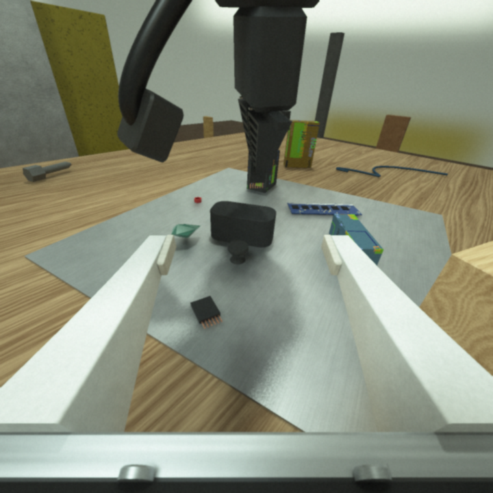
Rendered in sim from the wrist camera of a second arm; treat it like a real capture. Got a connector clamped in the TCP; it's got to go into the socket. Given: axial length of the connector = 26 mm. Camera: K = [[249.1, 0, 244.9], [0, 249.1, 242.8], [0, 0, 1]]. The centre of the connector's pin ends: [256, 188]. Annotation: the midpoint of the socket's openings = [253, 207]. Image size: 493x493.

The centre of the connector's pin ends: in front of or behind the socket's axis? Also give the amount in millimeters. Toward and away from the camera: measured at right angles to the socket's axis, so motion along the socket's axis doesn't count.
Can't tell exactly from this view: somewhere between 4 mm in front and 7 mm behind. A closer look or another angle would help.
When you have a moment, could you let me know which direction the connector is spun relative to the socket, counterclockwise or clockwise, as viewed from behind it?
Counterclockwise
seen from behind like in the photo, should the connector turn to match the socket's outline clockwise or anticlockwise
clockwise
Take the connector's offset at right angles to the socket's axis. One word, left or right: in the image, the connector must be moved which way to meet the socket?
left
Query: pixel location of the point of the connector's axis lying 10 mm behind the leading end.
[257, 178]
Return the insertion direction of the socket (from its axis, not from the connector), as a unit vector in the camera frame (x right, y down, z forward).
[-0.04, 0.83, 0.55]
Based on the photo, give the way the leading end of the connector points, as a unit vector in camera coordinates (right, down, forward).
[-0.06, 0.78, 0.62]
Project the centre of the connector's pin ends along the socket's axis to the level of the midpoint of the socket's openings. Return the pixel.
[254, 207]
